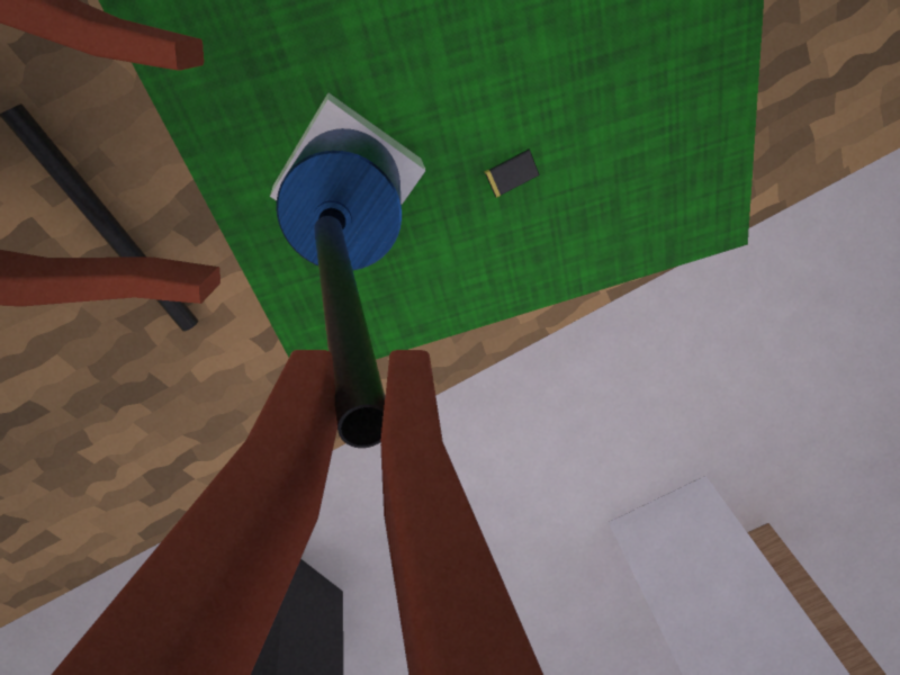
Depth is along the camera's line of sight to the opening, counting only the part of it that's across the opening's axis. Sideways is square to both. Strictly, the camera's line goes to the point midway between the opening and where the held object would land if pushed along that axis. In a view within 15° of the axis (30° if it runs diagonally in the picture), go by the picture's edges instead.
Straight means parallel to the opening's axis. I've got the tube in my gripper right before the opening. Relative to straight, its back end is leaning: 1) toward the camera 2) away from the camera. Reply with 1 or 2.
1

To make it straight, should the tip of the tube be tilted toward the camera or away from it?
The tip should be tilted 4° toward the camera.

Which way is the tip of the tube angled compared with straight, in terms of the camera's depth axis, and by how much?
Away from the camera, 4°

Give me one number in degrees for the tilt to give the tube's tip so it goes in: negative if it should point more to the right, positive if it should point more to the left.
-8°

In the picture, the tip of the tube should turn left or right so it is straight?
right

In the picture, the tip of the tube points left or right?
left

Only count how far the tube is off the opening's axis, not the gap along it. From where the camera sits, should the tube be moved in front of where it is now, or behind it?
behind
